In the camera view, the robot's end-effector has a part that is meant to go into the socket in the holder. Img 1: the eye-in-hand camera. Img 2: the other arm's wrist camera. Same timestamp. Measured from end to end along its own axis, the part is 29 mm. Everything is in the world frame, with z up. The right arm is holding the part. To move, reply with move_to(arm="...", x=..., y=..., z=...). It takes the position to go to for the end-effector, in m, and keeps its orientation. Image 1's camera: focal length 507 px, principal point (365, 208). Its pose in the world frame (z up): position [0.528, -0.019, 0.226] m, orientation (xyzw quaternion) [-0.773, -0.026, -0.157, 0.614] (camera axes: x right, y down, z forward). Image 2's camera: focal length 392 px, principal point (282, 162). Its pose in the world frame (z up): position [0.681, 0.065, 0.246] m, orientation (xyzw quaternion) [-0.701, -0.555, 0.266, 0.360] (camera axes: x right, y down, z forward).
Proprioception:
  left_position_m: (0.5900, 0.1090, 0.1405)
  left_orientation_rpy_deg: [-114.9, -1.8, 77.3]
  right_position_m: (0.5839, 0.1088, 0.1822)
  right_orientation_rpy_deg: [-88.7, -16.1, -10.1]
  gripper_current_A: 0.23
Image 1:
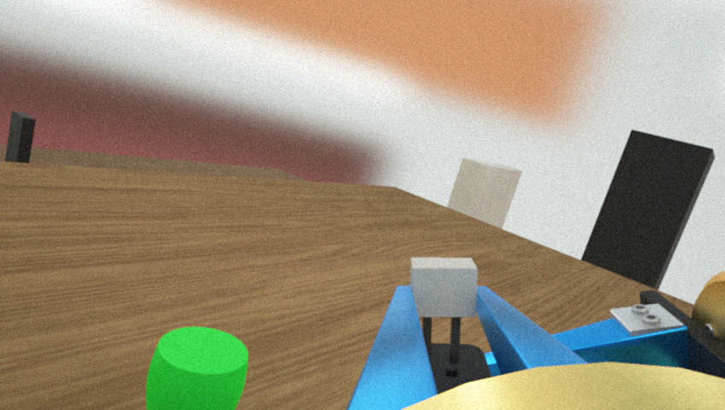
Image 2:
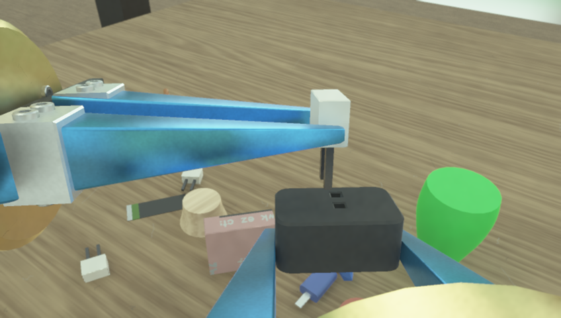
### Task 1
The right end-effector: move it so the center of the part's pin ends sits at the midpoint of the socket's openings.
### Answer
move_to(arm="right", x=0.5866, y=0.1129, z=0.1765)
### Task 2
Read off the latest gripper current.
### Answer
0.23 A
